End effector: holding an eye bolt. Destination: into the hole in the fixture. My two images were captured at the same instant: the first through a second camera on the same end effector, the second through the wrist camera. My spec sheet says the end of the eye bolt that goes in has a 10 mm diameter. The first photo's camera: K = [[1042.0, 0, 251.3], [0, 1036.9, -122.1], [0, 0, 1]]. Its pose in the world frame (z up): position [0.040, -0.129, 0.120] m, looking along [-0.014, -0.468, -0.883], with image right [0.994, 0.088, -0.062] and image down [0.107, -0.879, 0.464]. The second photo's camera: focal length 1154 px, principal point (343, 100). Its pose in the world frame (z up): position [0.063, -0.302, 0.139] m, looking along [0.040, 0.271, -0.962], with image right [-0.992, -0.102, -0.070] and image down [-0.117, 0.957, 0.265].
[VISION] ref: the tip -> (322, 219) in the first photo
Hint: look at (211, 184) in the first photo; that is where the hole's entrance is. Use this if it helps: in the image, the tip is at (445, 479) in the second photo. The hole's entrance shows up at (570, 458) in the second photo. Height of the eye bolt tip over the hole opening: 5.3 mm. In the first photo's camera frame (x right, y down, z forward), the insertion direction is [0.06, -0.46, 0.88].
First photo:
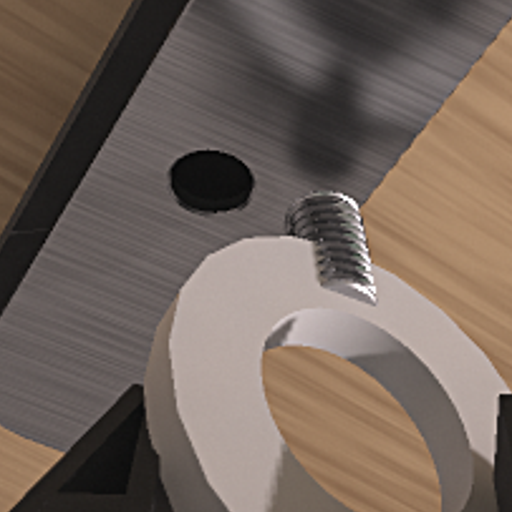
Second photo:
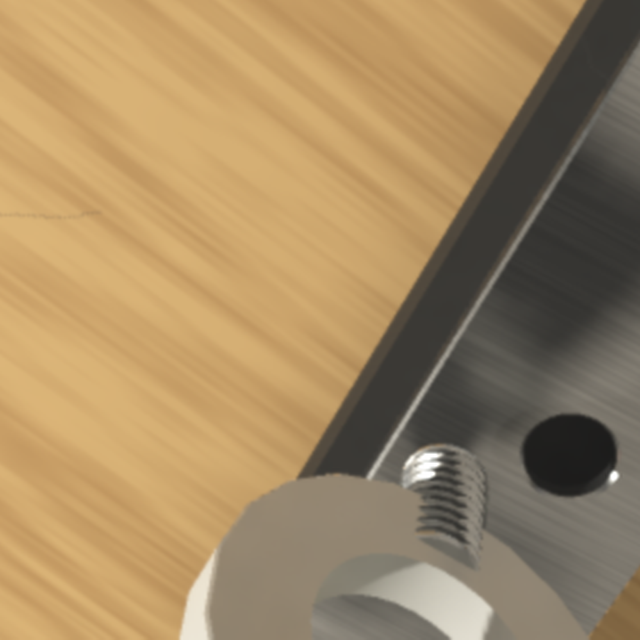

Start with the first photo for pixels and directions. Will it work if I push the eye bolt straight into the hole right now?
No. Swing the eye bolt's rear end 6° left and 4° away from the camera, pivoting on its tip. Shift the eye bolt 0.0145 m left and 0.0008 m away from the camera. Then push it straight in.
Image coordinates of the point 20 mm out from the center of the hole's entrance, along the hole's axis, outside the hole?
(193, 311)
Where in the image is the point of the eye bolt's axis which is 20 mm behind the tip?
(341, 349)
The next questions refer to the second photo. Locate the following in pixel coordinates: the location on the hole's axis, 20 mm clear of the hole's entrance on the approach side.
(594, 571)
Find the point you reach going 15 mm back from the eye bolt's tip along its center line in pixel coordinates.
(432, 572)
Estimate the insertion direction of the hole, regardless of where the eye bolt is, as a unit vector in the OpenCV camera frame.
[0.07, -0.26, 0.96]
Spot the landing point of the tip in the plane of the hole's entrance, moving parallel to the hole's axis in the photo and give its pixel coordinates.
(444, 453)
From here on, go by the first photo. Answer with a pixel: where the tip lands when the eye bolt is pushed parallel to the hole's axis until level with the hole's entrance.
(322, 188)
